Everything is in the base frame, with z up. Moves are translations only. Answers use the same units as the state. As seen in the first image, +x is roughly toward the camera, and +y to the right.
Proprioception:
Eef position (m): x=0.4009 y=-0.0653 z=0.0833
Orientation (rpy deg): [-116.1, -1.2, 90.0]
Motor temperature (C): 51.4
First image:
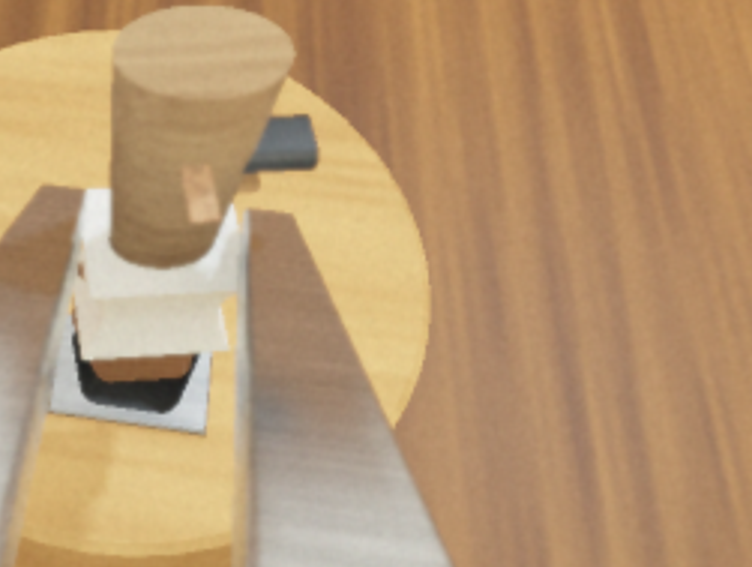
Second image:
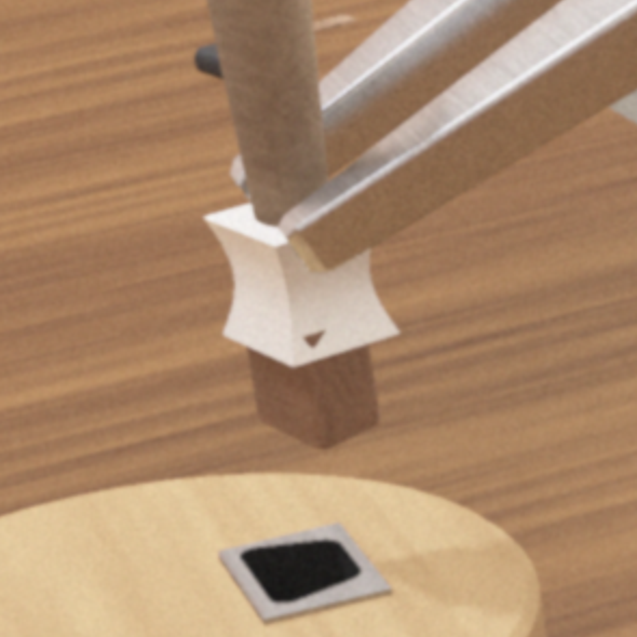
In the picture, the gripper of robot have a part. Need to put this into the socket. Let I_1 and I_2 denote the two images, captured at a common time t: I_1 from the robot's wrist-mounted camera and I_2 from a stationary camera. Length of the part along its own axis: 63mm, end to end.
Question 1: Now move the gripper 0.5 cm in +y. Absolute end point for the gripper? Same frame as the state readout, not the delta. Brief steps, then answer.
Now at x=0.4009 y=-0.0653 z=0.0833
Move by x=0.0000 y=0.0050 z=0.0000
x: 0.4009 + 0.0000 = 0.4009
y: -0.0653 + 0.0050 = -0.0603
z: 0.0833 + 0.0000 = 0.0833
=> x=0.4009 y=-0.0603 z=0.0833
